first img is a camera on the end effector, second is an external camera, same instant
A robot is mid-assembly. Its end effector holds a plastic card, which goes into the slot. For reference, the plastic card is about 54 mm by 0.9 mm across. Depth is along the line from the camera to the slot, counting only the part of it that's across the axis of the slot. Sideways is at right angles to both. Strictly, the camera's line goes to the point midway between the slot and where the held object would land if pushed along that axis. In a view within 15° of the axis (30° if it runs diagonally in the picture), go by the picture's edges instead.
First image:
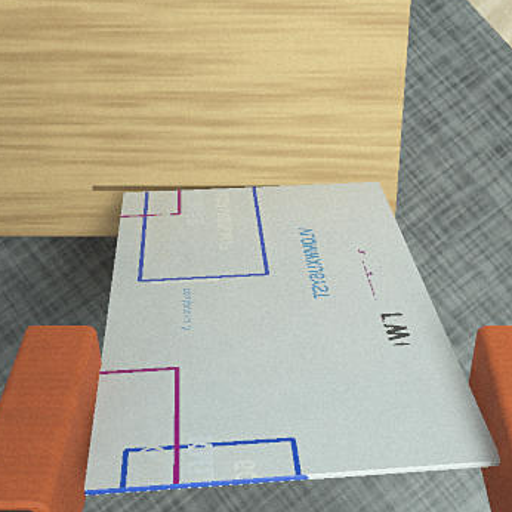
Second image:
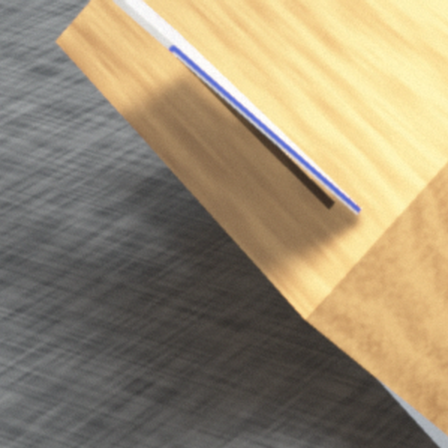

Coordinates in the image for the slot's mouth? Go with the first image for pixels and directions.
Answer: [217, 188]
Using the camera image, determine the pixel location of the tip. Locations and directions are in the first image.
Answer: [252, 188]
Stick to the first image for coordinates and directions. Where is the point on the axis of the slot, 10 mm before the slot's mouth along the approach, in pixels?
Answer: [214, 209]
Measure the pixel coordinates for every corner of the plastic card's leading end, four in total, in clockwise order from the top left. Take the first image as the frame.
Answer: [130, 192], [372, 181], [372, 185], [131, 196]
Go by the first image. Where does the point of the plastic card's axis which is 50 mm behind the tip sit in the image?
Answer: [273, 321]
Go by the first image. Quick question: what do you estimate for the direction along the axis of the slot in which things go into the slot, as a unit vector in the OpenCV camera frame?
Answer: [0.00, -0.52, 0.86]
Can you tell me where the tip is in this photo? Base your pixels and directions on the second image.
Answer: [261, 117]
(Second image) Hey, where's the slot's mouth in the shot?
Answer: [249, 124]
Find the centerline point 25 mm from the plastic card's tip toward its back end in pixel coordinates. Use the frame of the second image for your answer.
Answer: [137, 8]
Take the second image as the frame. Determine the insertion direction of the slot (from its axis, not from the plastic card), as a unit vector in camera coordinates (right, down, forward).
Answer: [0.65, 0.50, 0.57]
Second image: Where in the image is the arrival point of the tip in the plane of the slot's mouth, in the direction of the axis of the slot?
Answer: [282, 135]
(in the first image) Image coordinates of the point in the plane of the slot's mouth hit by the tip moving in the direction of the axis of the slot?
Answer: [253, 180]
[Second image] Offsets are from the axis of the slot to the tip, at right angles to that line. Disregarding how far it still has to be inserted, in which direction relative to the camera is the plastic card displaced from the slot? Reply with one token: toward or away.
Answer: toward
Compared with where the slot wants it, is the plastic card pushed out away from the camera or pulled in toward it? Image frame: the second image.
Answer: Pulled in
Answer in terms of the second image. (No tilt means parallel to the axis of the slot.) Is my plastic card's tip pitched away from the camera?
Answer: Yes.
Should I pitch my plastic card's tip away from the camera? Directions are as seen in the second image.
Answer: No.
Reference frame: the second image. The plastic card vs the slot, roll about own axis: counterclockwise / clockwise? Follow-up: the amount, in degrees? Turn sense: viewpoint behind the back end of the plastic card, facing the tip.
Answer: 0°
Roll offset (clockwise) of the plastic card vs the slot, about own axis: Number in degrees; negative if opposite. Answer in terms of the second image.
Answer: 0
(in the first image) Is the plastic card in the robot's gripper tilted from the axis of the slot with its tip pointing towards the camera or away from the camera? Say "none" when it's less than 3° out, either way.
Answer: none
